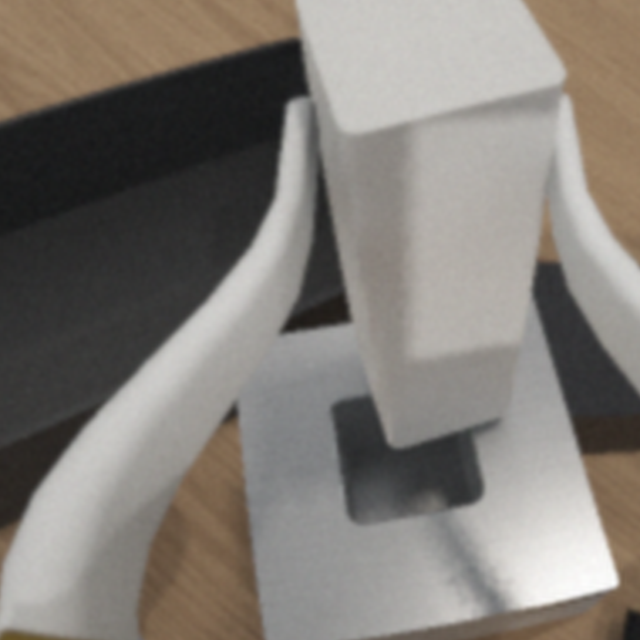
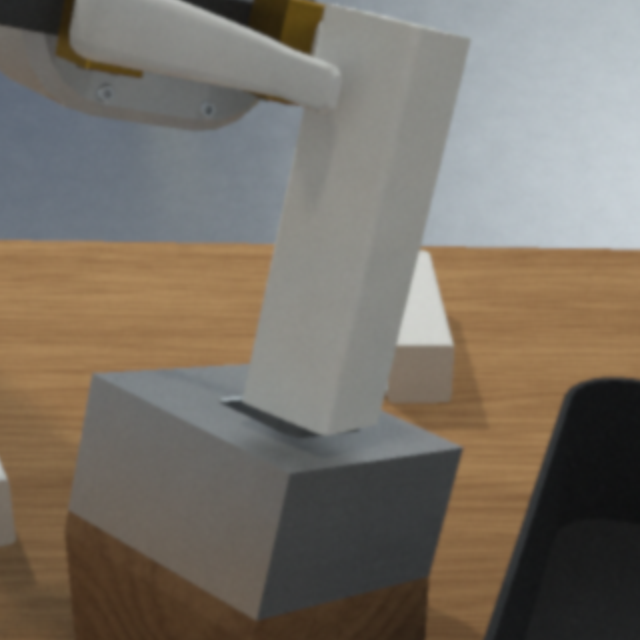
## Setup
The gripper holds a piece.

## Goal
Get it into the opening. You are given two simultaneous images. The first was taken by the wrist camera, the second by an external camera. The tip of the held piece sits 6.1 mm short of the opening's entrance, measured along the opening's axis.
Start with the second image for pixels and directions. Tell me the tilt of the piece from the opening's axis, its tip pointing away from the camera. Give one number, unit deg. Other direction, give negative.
0
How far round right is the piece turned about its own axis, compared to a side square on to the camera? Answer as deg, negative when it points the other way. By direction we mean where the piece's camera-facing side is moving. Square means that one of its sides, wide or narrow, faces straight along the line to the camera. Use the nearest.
-31
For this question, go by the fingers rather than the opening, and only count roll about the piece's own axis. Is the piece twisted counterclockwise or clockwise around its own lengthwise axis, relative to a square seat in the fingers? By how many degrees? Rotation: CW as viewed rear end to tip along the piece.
counterclockwise, 17°
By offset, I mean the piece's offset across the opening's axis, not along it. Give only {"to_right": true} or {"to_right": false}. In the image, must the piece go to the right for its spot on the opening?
{"to_right": false}
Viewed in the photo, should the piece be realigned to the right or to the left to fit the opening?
Left
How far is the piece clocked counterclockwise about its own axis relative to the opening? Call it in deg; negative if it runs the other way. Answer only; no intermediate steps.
+7
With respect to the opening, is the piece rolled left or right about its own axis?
right
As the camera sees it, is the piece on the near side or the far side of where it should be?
the near side
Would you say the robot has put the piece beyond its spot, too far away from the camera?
No
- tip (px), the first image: (432, 377)
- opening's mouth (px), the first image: (405, 450)
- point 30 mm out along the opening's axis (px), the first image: (398, 395)
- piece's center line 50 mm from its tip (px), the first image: (428, 249)
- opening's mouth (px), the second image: (290, 414)
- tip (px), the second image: (310, 412)
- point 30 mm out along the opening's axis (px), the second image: (315, 305)
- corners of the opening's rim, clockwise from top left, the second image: (214, 399), (287, 393), (365, 429), (294, 438)
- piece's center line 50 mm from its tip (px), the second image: (354, 218)
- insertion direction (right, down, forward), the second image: [-0.23, 0.92, 0.33]
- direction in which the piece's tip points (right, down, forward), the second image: [-0.23, 0.92, 0.33]
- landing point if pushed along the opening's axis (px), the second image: (305, 434)
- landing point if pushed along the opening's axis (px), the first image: (433, 388)
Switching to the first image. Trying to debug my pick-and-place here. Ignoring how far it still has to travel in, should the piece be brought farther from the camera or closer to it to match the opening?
Closer
